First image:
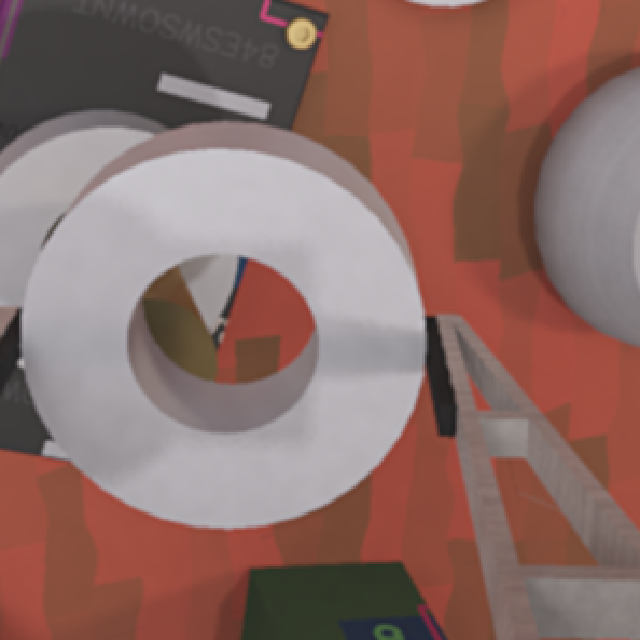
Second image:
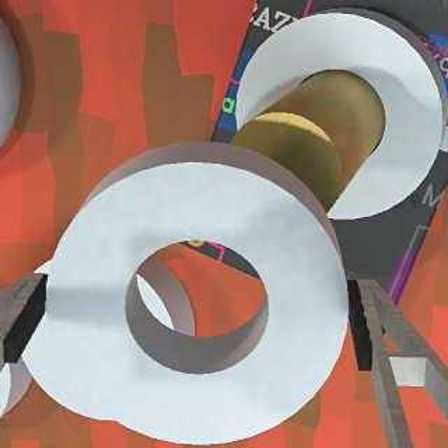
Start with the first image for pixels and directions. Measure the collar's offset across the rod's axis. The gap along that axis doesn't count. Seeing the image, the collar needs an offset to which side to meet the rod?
The left
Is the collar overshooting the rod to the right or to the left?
right
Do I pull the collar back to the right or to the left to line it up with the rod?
left
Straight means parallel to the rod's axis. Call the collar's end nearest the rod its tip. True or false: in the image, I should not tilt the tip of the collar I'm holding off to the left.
False
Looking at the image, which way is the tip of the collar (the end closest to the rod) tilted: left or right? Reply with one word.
right
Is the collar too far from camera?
No
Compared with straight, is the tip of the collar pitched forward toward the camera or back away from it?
The tip is pitched back away from the camera.
